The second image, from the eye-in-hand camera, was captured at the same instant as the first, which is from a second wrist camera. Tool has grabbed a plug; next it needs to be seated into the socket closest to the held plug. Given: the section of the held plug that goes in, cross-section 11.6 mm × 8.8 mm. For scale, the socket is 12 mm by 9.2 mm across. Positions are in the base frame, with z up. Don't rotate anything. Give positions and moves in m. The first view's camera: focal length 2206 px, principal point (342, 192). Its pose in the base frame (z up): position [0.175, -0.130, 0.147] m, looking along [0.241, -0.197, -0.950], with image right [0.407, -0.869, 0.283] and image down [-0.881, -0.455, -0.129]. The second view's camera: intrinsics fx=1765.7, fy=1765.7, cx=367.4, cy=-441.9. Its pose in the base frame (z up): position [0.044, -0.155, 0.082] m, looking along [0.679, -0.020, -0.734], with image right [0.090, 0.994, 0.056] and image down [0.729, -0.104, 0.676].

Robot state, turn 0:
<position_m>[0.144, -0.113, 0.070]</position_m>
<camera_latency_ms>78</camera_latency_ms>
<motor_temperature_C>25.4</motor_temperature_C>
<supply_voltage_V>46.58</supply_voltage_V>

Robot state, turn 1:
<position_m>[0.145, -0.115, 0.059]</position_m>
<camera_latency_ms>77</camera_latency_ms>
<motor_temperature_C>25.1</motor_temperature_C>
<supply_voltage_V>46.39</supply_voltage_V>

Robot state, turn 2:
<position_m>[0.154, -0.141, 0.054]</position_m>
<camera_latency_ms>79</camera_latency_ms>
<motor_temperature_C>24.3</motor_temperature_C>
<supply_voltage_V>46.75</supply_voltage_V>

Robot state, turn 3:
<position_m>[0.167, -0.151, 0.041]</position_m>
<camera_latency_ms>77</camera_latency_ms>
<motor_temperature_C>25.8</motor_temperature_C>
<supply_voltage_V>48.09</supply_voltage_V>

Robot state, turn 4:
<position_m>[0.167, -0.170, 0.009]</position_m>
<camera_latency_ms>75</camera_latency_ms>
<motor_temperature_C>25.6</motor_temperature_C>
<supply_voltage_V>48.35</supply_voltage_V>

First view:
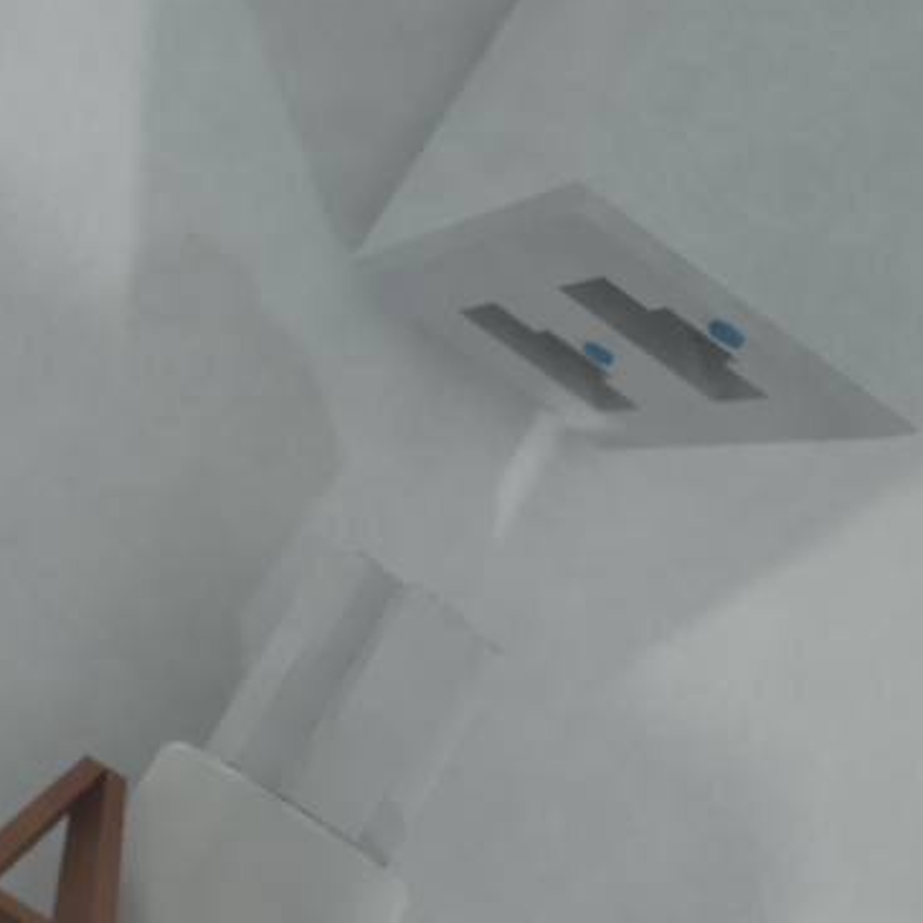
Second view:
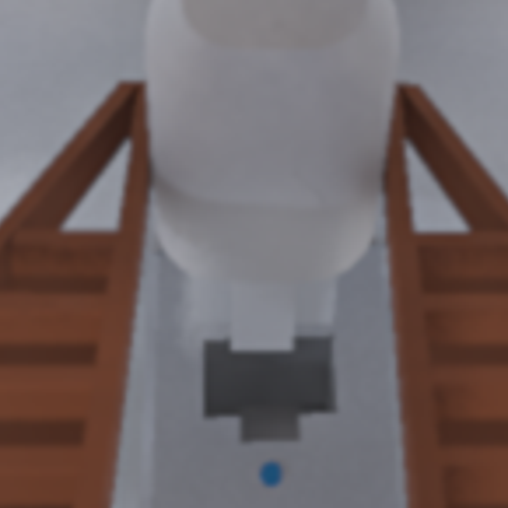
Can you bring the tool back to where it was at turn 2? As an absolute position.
[0.154, -0.141, 0.054]
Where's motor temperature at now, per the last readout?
25.6 C
